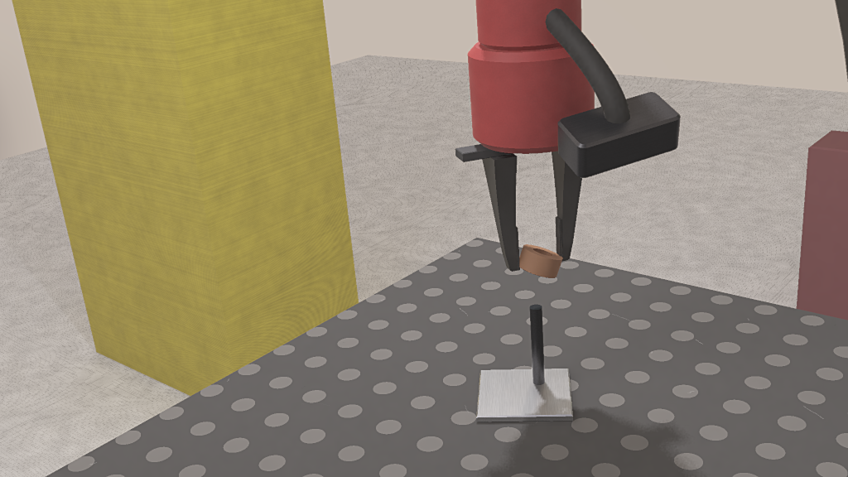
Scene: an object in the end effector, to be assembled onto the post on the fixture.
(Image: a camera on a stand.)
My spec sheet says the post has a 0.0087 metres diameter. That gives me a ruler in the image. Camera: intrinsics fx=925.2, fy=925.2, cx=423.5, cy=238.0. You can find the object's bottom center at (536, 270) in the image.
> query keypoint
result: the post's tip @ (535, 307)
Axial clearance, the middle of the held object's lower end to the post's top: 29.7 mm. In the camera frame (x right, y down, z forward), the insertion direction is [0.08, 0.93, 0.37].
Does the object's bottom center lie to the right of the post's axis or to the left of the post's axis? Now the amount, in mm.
right, 1.6 mm
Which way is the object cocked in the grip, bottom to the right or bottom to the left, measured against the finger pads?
left
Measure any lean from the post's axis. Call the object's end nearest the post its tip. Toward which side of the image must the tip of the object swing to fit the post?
Right
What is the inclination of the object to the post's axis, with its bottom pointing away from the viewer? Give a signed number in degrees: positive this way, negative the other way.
-10
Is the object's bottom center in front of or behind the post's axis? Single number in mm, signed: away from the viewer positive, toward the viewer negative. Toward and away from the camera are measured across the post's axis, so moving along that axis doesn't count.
-3.7
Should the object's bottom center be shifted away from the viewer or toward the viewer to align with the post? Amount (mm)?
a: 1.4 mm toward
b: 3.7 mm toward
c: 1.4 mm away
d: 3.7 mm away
d
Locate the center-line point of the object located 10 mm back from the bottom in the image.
(541, 256)
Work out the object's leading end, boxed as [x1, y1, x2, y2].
[517, 262, 556, 278]
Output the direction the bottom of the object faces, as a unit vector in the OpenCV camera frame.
[-0.29, 0.93, 0.23]
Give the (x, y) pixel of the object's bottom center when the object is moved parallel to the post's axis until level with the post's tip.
(538, 309)
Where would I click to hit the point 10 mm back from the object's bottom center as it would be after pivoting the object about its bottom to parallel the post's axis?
(536, 256)
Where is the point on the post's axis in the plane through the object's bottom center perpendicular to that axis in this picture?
(534, 268)
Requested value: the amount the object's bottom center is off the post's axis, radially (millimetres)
4.0 mm
